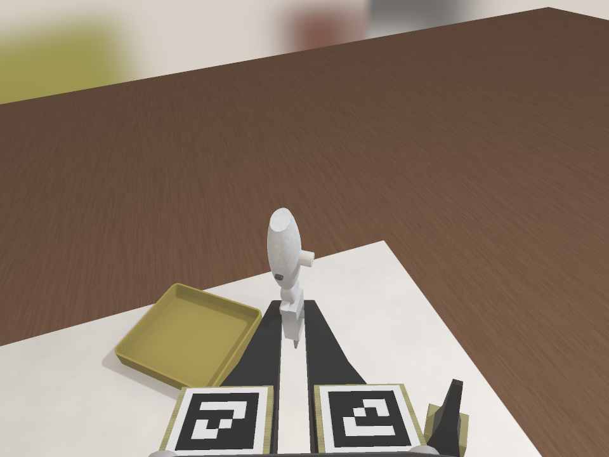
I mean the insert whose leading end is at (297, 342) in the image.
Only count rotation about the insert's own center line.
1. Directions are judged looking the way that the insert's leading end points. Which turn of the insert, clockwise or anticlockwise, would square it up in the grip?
anticlockwise
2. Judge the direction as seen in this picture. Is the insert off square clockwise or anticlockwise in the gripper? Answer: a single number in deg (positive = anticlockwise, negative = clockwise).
-16
